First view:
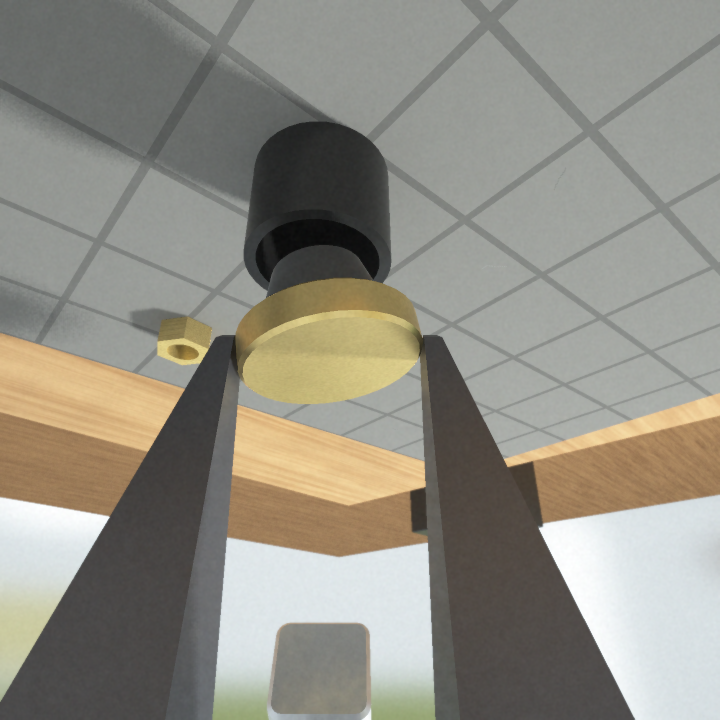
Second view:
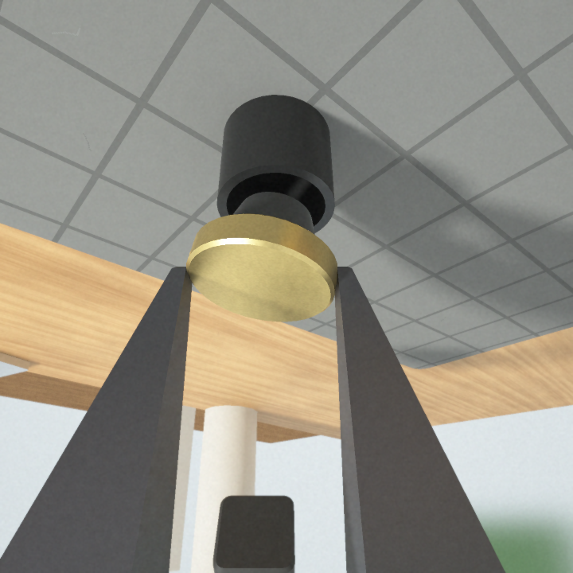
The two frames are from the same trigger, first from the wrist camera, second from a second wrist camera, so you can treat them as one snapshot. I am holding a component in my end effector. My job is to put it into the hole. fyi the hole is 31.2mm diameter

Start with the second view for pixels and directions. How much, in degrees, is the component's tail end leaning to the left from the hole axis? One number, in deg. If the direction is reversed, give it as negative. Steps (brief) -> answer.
Leading end at (275, 218)
20 mm back along its center line: (263, 271)
If it were straight, that would be at (274, 273)
The difference has a component of 11.7 px to the left
At about 3.46 px/mm, that's 11.7 / 3.46 = 3.4 mm
Its tail end leans asin(3.4 / 20) = 10° that way, so its leading end points to the right
Answer: 10
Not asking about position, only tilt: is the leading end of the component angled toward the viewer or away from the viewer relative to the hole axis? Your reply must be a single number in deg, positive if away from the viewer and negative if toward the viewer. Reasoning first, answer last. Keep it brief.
Leading end at (275, 218)
20 mm back along its center line: (263, 271)
If it were straight, that would be at (274, 273)
The difference has a component of 0.8 px toward the viewer
At about 1.81 px/mm, that's 0.8 / 1.81 = 0.4 mm
Its tail end leans asin(0.4 / 20) = 1° that way, so its leading end points away from the viewer
Answer: 1
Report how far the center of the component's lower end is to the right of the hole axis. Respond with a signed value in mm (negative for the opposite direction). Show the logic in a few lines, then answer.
Leading end at (275, 218), hole at (276, 208)
Gap along the axis ≈ 3.9 mm
Pushed straight in, it lands at (275, 208)
Its miss has a component of 0.2 px to the left
Scale that way ≈ 3.17 px/mm
Offset = 0.2 / 3.17 = 0.1 mm
Answer: -0.1
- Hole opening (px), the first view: (317, 263)
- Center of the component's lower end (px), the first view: (317, 275)
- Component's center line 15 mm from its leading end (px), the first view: (326, 326)
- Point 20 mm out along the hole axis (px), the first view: (314, 330)
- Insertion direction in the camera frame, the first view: [0.00, -0.88, 0.47]
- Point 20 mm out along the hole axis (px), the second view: (275, 261)
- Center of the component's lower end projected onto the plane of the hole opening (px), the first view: (318, 263)
